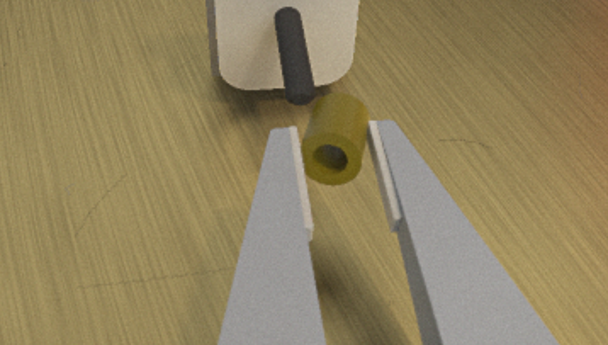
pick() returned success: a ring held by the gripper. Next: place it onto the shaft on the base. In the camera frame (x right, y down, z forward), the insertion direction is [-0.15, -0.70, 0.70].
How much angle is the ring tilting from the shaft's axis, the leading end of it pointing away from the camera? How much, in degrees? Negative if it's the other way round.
18
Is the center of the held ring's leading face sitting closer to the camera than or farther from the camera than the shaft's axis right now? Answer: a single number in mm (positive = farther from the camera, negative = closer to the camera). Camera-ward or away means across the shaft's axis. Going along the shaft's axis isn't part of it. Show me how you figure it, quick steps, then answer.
Leading end at [340, 117], shaft at [301, 99]
Gap along the axis ≈ 4.9 mm
Pushed straight on, it lands at [337, 103]
Its miss has a component of 10.4 px farther from the camera
Scale that way ≈ 2.88 px/mm
Offset = 10.4 / 2.88 = 3.6 mm
Answer: 3.6
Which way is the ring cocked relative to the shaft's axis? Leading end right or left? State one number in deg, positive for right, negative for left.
15
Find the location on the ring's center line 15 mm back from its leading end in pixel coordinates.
[331, 153]
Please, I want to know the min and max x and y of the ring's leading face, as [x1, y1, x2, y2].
[312, 92, 370, 142]
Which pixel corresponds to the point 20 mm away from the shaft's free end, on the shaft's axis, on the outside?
[313, 164]
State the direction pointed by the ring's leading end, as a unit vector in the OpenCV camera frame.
[0.15, -0.48, 0.86]
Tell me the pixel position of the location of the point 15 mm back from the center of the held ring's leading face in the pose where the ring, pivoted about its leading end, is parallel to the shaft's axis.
[352, 166]
